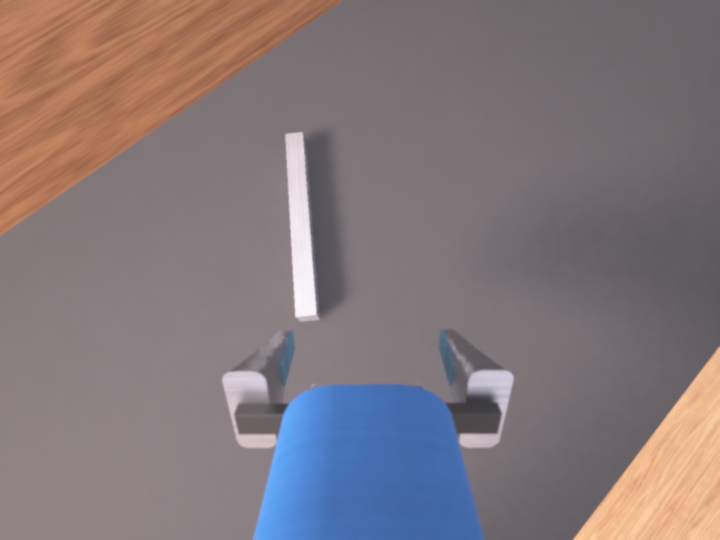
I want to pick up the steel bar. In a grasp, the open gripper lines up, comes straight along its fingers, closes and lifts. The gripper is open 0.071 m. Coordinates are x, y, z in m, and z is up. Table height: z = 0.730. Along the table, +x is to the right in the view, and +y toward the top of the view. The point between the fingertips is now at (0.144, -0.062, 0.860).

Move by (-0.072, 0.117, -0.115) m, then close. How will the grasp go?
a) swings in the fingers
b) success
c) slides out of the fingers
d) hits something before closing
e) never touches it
b
